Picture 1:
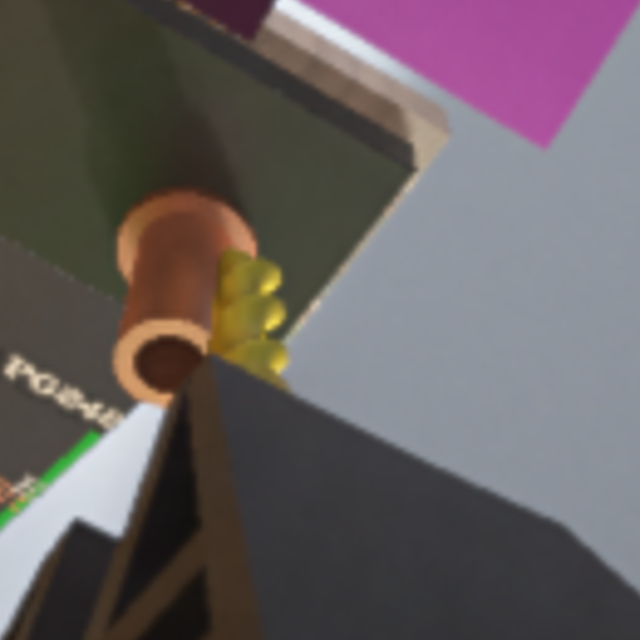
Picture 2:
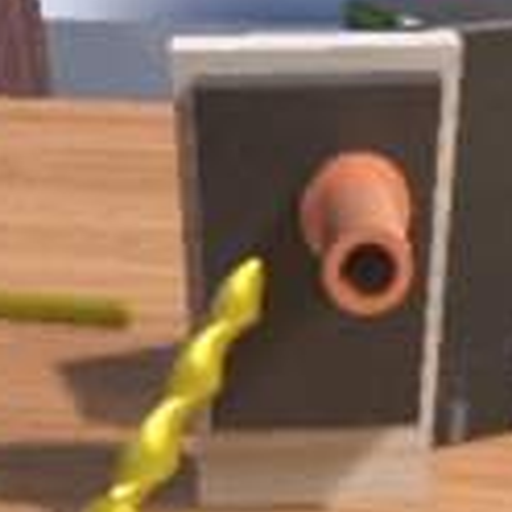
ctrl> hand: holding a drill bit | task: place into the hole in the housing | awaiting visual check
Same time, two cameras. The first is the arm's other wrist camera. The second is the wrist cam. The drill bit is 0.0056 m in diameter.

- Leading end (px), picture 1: (248, 269)
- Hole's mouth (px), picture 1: (170, 365)
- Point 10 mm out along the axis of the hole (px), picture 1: (161, 430)
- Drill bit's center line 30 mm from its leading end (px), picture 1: (247, 352)
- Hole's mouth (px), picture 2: (368, 271)
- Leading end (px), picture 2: (251, 281)
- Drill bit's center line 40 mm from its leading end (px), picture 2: (126, 499)
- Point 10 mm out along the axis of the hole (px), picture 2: (375, 304)
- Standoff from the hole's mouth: 2 mm
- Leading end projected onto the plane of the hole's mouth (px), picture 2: (251, 276)
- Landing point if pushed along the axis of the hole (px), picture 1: (248, 259)
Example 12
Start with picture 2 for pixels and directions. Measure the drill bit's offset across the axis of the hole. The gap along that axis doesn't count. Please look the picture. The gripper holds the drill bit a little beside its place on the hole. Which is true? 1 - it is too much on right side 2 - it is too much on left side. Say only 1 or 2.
2
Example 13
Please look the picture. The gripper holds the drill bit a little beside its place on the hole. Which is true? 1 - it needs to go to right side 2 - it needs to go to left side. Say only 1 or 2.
1
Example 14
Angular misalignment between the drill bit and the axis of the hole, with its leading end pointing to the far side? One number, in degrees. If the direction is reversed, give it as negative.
-8
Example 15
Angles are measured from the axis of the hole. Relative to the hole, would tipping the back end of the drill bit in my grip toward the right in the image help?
Yes
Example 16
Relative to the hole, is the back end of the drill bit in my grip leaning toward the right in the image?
No
